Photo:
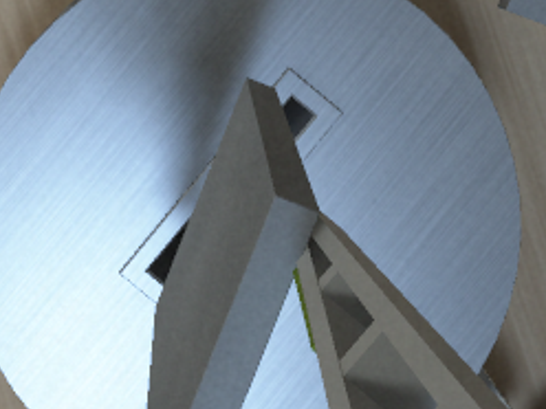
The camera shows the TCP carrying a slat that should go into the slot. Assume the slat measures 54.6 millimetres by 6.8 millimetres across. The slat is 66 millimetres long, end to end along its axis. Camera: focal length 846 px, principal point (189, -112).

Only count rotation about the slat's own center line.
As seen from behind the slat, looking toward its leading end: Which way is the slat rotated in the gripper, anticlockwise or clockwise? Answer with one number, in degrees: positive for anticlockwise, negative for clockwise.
19
